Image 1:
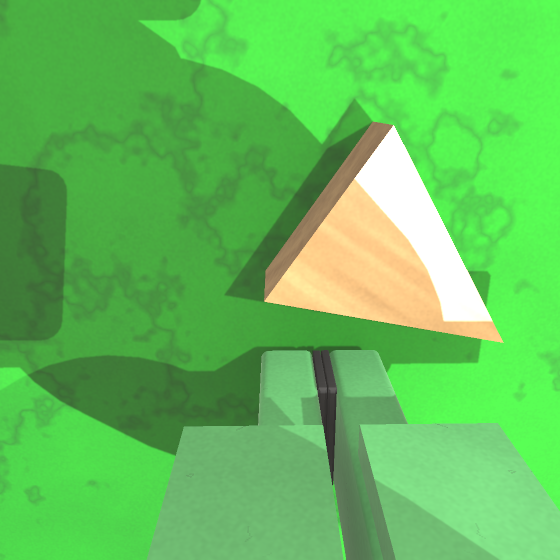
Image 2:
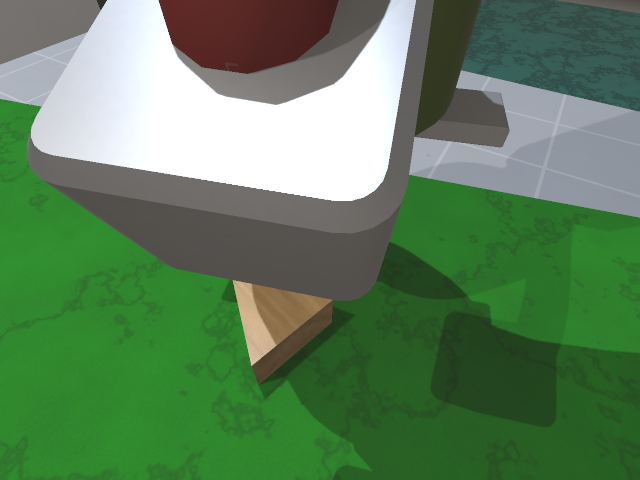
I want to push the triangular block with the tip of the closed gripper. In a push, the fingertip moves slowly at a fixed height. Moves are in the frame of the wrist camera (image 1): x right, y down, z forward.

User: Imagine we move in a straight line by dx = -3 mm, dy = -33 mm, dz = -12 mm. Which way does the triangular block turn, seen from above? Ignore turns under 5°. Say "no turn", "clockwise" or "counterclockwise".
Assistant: clockwise

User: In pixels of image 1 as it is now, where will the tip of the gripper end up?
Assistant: [310, 249]

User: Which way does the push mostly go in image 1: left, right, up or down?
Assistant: up
